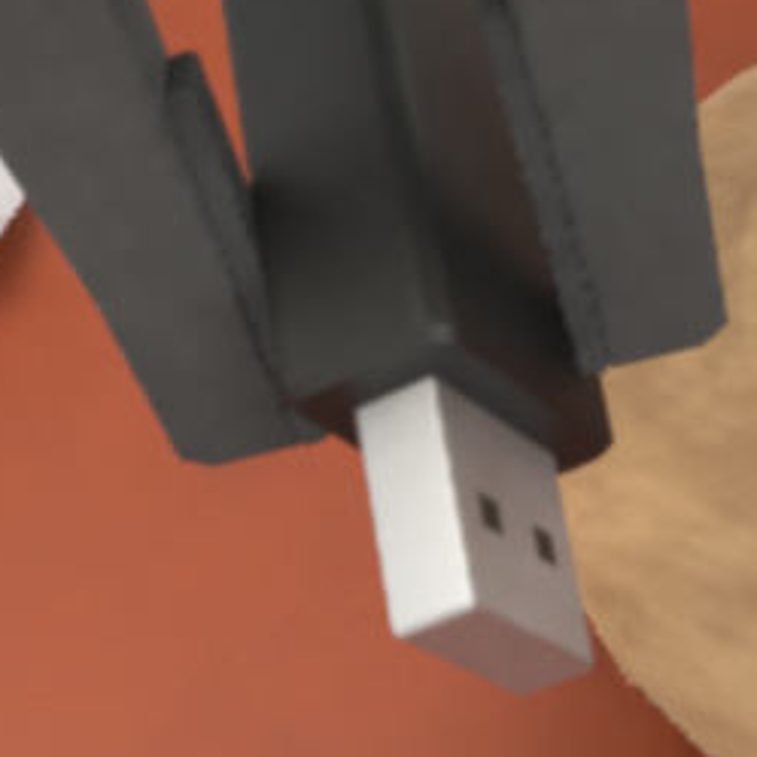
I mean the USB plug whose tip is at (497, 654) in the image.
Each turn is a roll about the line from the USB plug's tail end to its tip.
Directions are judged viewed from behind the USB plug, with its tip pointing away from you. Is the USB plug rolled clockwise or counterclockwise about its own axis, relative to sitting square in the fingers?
clockwise
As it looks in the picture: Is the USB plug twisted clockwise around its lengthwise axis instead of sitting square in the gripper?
no
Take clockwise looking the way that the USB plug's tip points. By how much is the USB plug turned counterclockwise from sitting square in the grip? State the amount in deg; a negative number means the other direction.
-18.7
